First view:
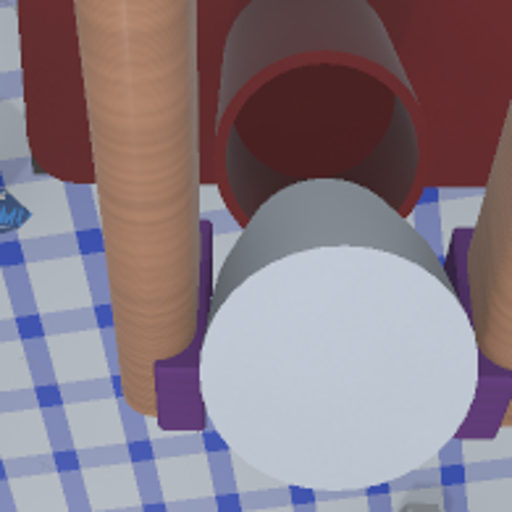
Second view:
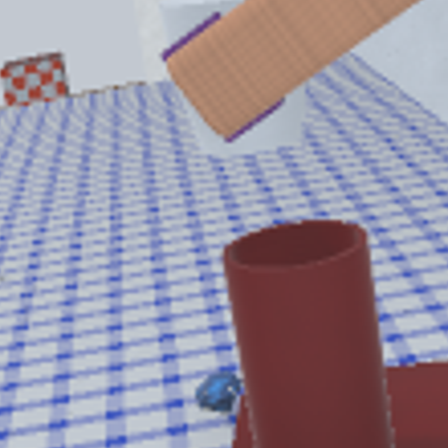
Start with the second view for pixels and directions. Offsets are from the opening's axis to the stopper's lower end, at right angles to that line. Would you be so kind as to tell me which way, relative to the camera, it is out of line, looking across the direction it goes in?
Away from the camera
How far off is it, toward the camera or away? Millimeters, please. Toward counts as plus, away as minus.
-1 mm
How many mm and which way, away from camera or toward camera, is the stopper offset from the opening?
1 mm away from the camera.
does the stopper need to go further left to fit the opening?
no
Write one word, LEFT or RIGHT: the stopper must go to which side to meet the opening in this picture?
RIGHT
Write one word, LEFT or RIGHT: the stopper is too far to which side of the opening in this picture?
LEFT
